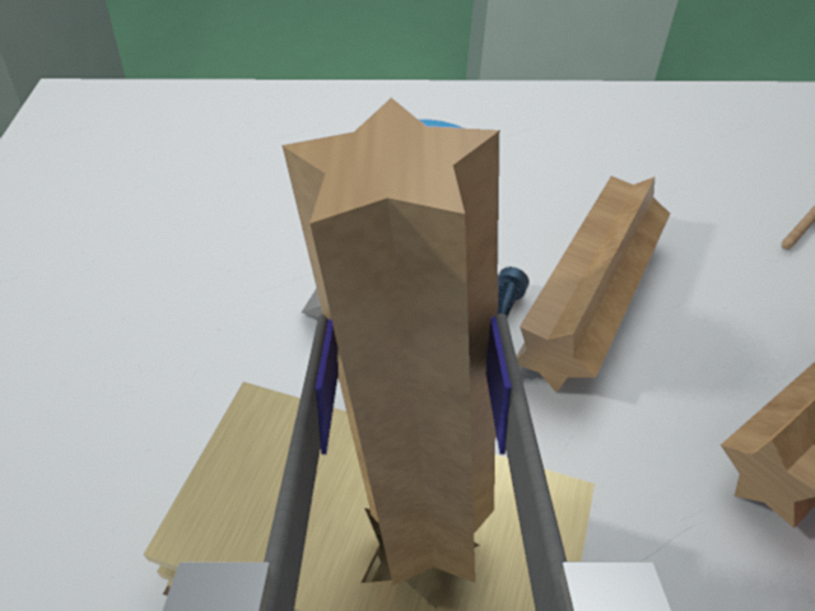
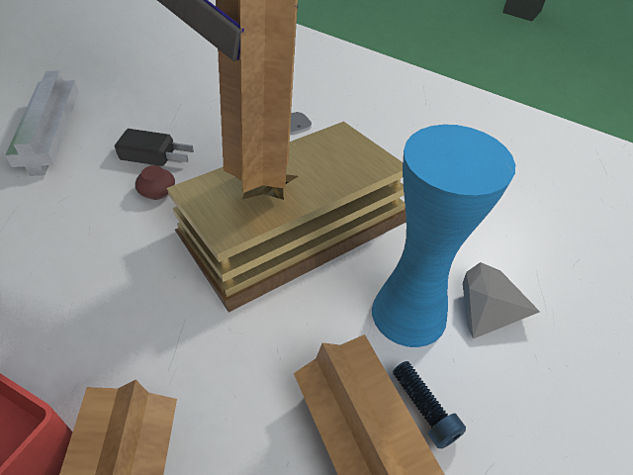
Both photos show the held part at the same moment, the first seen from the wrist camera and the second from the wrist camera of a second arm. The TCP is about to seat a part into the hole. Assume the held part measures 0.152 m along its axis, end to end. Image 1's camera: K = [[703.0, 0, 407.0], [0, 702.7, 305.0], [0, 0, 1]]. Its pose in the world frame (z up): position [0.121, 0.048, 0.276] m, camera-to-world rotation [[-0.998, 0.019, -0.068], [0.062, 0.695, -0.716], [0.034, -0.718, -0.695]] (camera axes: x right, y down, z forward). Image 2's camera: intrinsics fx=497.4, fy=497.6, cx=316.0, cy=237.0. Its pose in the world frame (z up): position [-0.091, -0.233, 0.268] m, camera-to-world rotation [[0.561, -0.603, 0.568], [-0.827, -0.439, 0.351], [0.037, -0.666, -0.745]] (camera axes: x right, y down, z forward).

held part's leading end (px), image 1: (433, 531)
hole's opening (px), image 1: (415, 544)
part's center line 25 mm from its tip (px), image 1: (428, 494)
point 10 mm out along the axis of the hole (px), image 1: (415, 533)
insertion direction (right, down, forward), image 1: [0.00, 0.64, 0.76]
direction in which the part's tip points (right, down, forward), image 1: [0.08, 0.70, 0.71]
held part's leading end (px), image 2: (258, 173)
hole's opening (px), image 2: (265, 182)
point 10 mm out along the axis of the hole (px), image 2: (264, 170)
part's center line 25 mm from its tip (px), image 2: (258, 140)
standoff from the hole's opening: 1.07 cm
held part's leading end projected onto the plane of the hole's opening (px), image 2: (260, 187)
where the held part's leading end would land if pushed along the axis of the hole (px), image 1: (432, 543)

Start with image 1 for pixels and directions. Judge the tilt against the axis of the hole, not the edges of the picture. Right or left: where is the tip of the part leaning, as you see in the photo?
right

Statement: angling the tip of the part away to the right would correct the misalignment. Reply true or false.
false

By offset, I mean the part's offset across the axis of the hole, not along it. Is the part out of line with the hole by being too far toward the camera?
No

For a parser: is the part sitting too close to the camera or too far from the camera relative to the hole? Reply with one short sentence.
It is too far from the camera.

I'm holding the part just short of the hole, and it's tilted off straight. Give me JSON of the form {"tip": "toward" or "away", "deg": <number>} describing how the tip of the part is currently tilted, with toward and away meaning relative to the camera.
{"tip": "toward", "deg": 4}

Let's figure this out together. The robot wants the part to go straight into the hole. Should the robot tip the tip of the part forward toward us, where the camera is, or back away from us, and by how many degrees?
Back away from us, 4 degrees.

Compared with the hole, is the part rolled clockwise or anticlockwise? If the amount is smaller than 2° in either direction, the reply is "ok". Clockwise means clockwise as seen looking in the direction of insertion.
anticlockwise

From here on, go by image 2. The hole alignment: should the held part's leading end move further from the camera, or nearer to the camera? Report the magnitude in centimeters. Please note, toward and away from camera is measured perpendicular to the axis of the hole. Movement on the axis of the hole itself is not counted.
0.46 cm further

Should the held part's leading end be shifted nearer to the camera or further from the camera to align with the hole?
further
